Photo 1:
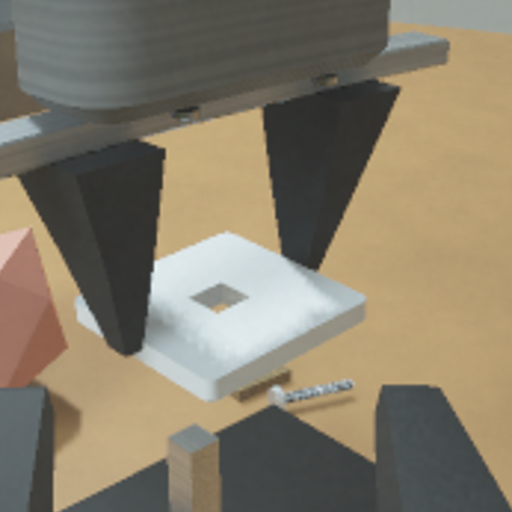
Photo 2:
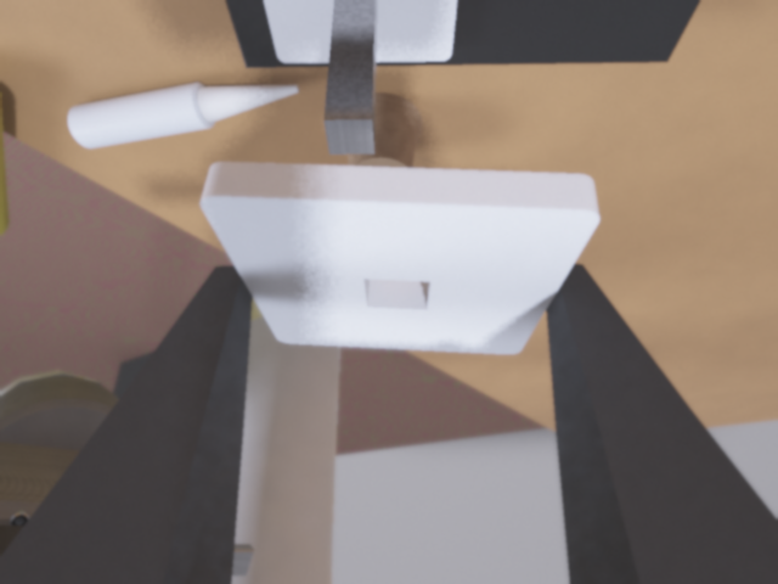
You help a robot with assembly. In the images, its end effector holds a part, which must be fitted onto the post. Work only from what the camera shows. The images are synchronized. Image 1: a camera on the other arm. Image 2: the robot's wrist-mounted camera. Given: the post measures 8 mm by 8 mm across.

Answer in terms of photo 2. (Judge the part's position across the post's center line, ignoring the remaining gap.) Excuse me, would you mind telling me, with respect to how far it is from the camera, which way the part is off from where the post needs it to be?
Too near the camera
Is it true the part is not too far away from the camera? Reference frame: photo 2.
Yes
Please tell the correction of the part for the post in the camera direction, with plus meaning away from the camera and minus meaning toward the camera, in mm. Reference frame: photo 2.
+1 mm
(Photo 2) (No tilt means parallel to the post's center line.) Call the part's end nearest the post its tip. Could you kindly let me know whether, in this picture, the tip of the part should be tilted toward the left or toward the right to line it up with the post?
The tip should be tilted toward the left.
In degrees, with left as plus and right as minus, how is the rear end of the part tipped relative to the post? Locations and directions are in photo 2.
+3°
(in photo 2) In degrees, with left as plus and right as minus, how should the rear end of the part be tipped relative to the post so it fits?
-3°
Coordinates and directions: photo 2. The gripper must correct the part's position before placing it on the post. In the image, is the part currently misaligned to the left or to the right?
To the right
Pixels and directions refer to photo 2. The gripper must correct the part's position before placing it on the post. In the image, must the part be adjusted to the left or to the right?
To the left
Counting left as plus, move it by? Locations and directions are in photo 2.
8 mm
